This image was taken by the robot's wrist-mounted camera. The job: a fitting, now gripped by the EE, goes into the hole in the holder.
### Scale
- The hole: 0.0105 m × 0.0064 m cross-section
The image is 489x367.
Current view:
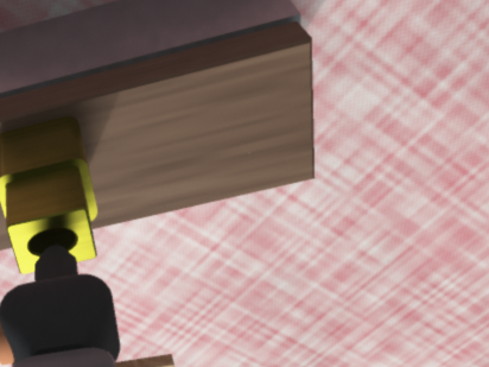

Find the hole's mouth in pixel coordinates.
[52, 242]
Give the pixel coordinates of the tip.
[54, 249]
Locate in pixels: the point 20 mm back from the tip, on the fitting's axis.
[58, 304]
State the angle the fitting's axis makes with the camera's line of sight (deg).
33
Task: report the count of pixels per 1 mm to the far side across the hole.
3.8
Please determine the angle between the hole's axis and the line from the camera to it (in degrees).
33
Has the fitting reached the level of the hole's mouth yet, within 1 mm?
yes
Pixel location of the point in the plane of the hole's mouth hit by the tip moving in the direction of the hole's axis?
[54, 248]
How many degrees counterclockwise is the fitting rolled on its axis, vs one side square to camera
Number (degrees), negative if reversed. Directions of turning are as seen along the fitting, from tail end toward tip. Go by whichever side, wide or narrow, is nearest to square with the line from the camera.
7
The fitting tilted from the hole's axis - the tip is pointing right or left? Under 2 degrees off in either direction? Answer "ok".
ok
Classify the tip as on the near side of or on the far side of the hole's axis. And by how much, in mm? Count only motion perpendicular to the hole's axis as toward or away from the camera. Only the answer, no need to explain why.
1.5 mm to the far side
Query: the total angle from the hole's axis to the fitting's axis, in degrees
2
